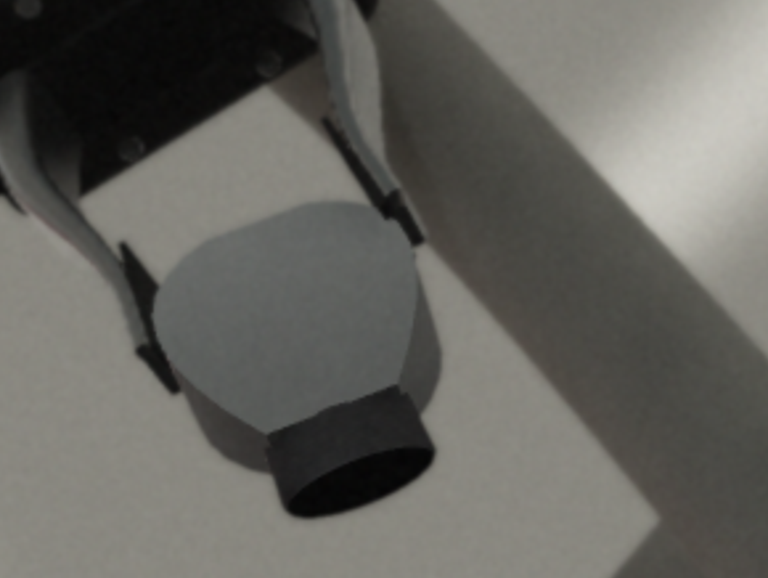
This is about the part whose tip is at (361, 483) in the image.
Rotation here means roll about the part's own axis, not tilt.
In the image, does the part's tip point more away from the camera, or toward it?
Toward

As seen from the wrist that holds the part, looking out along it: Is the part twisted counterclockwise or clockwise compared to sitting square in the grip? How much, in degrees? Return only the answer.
Counterclockwise, 11°

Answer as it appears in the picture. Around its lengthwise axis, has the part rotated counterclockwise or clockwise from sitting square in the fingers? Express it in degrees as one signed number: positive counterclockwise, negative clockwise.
-11

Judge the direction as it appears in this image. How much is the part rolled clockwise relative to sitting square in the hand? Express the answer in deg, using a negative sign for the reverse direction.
11
